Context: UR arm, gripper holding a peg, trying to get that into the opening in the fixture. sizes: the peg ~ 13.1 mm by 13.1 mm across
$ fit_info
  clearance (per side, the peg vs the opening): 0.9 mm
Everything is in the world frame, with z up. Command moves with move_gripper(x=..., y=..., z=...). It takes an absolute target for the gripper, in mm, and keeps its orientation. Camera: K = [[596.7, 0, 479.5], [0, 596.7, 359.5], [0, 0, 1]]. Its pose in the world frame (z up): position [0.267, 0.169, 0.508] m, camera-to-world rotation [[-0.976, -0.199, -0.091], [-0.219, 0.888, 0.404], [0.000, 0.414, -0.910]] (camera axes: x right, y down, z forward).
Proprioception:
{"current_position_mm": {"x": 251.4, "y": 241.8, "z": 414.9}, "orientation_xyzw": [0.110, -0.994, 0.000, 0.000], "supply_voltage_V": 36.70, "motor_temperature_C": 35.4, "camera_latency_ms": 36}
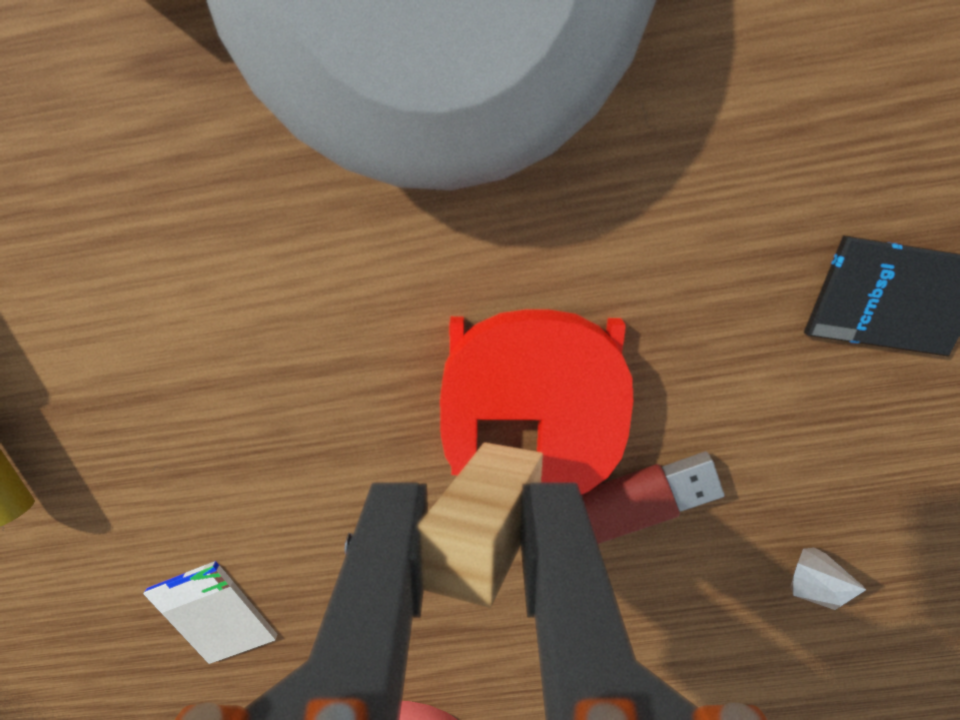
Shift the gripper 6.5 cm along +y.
move_gripper(x=251.4, y=306.8, z=414.9)
